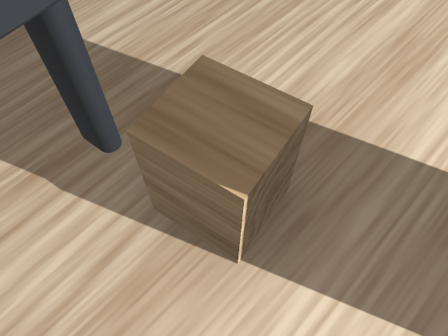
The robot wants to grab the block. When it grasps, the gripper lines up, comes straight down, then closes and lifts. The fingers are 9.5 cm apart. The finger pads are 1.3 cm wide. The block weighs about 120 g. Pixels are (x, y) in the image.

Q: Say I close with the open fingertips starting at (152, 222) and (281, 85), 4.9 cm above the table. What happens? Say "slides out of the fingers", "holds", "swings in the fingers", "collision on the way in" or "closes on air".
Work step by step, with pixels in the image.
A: Way in: clear.
The fingers overlap it by 2.1 cm from their tips.
Width at the pads: 5.2 cm
Once gripped, the pads press on it head-on.
Weight: about 120 g
Center of mass: (221, 165), 0.1 cm horizontally from the middle of where it's gripped
The pads can hold that.
Answer: holds
